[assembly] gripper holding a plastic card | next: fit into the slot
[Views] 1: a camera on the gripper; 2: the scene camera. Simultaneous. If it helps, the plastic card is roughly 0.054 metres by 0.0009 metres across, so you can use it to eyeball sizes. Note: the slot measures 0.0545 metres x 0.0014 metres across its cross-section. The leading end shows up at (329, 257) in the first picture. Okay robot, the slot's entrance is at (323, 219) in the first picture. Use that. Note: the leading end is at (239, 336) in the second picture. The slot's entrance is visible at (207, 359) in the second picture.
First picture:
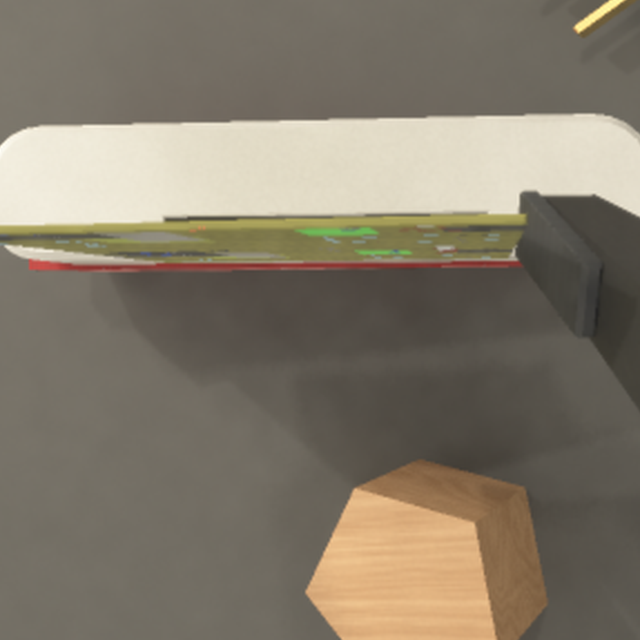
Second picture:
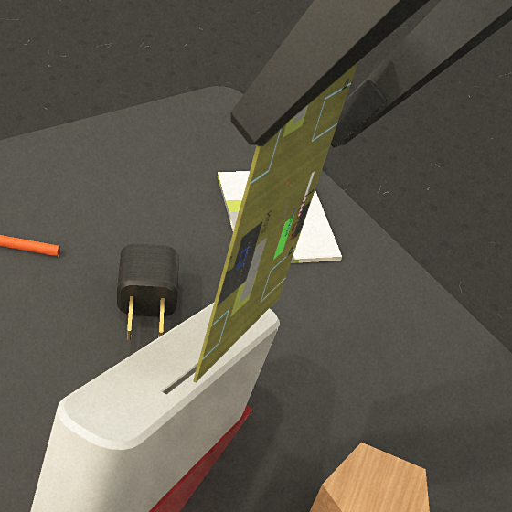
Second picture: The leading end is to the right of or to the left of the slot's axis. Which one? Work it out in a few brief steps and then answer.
Leading end at (239, 336), slot at (207, 359)
Gap along the axis ≈ 11.8 mm
Pushed straight in, it lands at (227, 369)
Its miss has a component of 21.5 px right
Scale that way ≈ 3.28 px/mm
Offset = 21.5 / 3.28 = 6.6 mm
Final answer: Right

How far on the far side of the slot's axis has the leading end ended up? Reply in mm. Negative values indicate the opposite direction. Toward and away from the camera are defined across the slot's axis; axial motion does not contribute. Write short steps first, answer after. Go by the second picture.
Leading end at (239, 336), slot at (207, 359)
Gap along the axis ≈ 11.8 mm
Pushed straight in, it lands at (227, 369)
Its miss has a component of 2.7 px to the near side
Scale that way ≈ 1.61 px/mm
Offset = 2.7 / 1.61 = 1.7 mm
Final answer: -1.7

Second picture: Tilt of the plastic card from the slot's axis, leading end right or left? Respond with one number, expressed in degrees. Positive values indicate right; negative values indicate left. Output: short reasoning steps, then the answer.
Leading end at (239, 336)
50 mm back along its center line: (286, 185)
If it were straight, that would be at (300, 178)
The difference has a component of 11.7 px left
At about 3.87 px/mm, that's 11.7 / 3.87 = 3.0 mm
Its tail end leans asin(3.0 / 50) = 3° that way, so its leading end points right
Final answer: +3

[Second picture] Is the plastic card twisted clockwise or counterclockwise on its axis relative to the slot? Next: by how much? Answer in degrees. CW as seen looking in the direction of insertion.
0°

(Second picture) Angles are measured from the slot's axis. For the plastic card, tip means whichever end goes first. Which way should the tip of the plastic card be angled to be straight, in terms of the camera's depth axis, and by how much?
Toward the camera, 10°

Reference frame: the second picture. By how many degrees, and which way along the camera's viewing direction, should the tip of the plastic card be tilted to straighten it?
10° toward the camera
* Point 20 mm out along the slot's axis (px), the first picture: (329, 212)
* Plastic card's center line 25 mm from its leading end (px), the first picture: (306, 251)
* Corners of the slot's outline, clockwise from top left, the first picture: (169, 216), (482, 213), (483, 221), (169, 225)
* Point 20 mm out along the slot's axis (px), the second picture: (228, 303)
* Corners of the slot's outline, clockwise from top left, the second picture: (163, 390), (240, 331), (244, 333), (168, 392)
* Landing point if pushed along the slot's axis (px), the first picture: (326, 259)

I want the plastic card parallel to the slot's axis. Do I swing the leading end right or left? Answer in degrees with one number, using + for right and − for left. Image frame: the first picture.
-10

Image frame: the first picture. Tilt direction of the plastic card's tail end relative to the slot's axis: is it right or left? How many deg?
10° left

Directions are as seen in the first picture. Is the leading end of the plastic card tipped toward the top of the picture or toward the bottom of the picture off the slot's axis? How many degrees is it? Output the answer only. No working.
1° down
